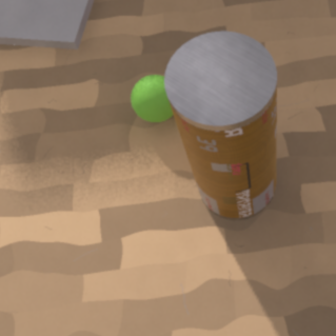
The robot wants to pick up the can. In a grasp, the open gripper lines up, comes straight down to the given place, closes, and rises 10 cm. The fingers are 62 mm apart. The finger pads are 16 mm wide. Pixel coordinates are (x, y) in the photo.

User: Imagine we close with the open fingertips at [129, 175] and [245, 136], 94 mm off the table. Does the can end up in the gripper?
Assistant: No
